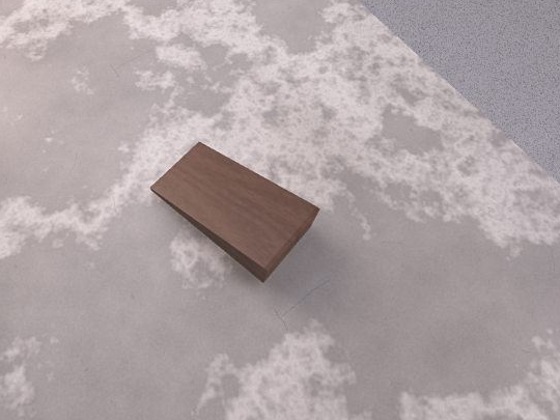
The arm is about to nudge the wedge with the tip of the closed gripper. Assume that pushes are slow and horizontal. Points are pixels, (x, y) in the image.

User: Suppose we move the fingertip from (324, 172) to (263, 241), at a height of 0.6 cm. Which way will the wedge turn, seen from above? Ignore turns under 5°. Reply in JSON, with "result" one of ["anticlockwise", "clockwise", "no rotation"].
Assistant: {"result": "clockwise"}
